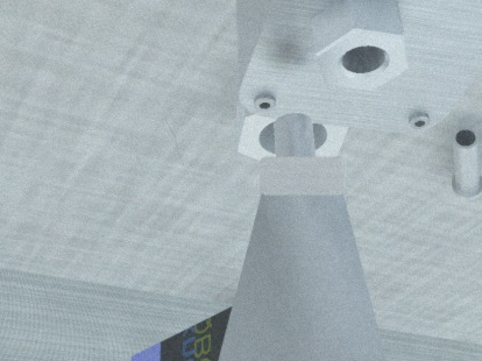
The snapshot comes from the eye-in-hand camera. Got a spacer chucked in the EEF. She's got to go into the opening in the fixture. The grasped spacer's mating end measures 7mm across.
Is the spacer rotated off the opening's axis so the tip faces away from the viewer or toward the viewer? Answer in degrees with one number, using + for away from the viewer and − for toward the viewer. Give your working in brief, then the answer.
If it were straight, the spacer would be seen about 55° from end-on
It's seen about 57° from end-on
Its back end leans 57 - 55 = 2° away from the viewer, so its tip points toward the viewer
=> -2
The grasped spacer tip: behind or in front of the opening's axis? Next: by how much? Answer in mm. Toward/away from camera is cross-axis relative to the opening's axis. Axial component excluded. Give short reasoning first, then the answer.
Tip at [293, 123], opening at [364, 62]
Gap along the axis ≈ 0.3 mm
Pushed straight in, it lands at [292, 122]
Its miss has a component of 51.0 px away from the viewer
Scale that way ≈ 3.46 px/mm
Offset = 51.0 / 3.46 = 14.7 mm
=> 14.7 mm behind
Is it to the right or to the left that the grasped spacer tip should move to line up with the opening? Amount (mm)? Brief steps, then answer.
Tip at [293, 123], opening at [364, 62]
Gap along the axis ≈ 0.3 mm
Pushed straight in, it lands at [292, 122]
Its miss has a component of 77.6 px to the left
Scale that way ≈ 5.75 px/mm
Offset = 77.6 / 5.75 = 13.5 mm
=> 13.5 mm right
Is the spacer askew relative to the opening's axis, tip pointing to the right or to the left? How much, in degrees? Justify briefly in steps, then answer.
Tip at [293, 123]
10 mm back along its center line: [297, 171]
If it were straight, that would be at [297, 170]
The difference has a component of 0.1 px to the left
At about 5.76 px/mm, that's 0.1 / 5.76 = 0.0 mm
Its back end leans asin(0.0 / 10) = 0° that way
=> 0°
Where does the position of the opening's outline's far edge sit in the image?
[364, 76]
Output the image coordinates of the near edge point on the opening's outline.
[363, 48]
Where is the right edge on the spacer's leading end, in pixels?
[312, 121]
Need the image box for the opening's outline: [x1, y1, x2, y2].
[342, 48, 385, 76]
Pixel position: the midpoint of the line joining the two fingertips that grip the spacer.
[302, 194]
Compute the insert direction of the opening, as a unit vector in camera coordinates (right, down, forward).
[-0.08, -0.78, 0.62]
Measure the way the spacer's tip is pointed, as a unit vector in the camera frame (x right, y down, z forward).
[-0.08, -0.80, 0.59]
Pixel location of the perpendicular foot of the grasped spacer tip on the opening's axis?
[364, 63]
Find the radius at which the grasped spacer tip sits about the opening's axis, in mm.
20.0
